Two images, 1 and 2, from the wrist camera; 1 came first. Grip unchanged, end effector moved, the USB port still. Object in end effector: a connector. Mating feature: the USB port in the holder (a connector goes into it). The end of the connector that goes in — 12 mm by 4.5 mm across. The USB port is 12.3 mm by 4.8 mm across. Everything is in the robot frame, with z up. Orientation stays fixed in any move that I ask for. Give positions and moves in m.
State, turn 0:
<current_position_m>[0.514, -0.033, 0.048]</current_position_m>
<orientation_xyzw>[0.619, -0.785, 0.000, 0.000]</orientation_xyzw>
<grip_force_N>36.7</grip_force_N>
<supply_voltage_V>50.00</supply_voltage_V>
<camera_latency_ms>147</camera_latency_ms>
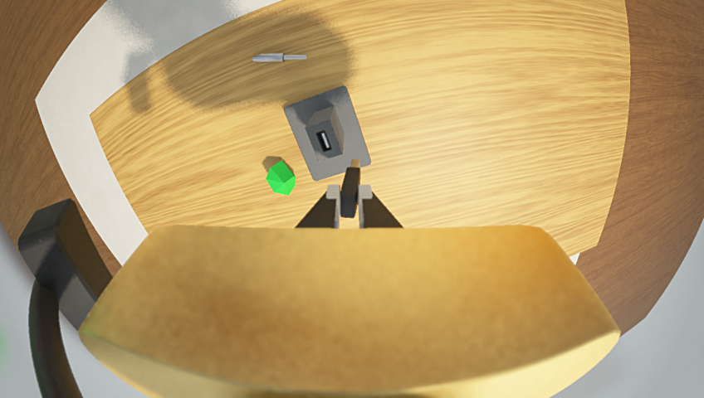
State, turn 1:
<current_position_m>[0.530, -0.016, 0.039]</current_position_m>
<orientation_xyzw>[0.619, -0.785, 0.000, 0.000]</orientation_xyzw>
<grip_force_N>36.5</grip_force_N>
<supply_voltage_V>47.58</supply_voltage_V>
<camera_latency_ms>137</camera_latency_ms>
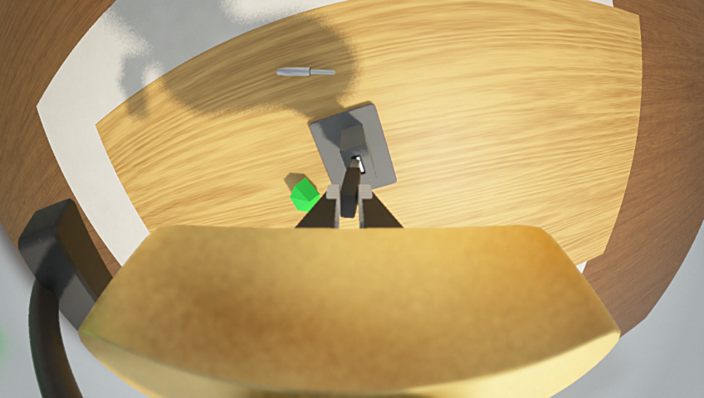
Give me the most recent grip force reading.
36.5 N
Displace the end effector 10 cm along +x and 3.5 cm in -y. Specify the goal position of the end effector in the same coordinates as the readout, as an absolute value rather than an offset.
[0.630, -0.051, 0.039]
